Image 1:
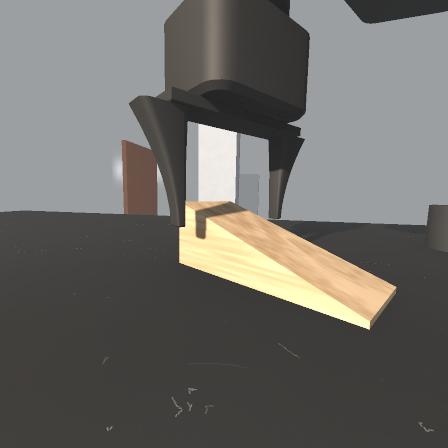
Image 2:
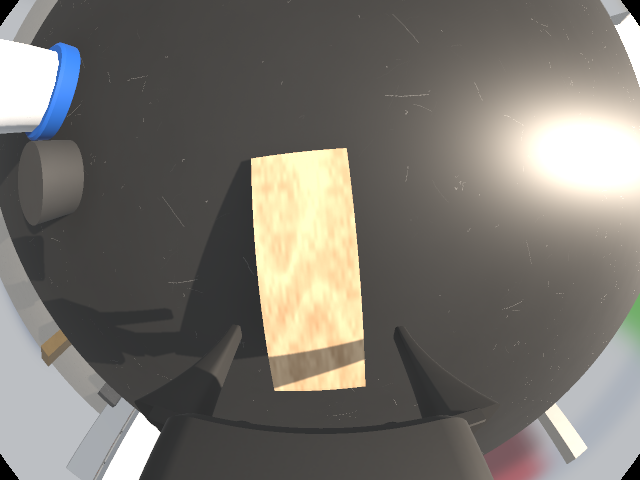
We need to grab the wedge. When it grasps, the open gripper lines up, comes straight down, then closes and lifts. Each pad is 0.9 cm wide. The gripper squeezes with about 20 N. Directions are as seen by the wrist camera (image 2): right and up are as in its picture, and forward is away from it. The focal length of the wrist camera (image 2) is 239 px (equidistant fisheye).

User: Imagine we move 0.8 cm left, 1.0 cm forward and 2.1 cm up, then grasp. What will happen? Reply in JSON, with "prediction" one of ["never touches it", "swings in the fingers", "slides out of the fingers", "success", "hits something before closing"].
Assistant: {"prediction": "success"}

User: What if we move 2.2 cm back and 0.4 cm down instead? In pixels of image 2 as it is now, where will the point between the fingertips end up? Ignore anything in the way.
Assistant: (317, 365)

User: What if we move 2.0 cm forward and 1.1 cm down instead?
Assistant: (318, 339)

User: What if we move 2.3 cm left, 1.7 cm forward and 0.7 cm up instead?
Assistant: (277, 310)
